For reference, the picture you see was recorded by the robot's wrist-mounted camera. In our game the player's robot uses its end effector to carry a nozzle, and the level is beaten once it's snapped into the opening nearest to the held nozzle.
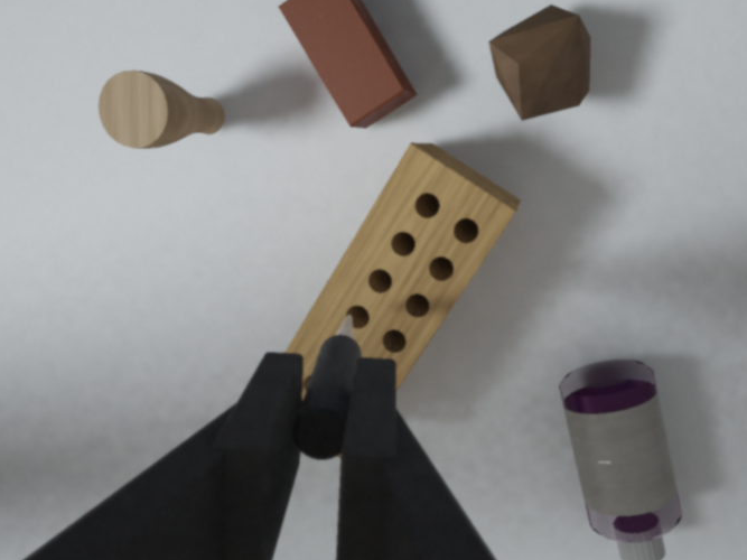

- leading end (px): [349, 317]
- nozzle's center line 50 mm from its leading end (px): [335, 375]
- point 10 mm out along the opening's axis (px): [349, 324]
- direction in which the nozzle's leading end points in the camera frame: [-0.01, -0.23, 0.97]
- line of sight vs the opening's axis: 19°
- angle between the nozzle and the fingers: 0°
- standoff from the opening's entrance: 12.1 mm
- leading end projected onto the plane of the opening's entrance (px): [359, 307]
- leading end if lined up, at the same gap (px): [347, 326]
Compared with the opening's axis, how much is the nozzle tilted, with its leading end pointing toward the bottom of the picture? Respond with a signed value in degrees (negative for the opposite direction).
-1
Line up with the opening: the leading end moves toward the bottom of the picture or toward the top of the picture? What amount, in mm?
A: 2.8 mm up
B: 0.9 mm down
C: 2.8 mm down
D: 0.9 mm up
C
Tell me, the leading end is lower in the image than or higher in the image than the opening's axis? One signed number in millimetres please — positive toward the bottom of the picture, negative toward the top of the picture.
-2.8
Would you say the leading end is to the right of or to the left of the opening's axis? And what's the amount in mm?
right, 0.6 mm
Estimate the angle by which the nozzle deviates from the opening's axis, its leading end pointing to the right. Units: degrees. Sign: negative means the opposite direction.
-11
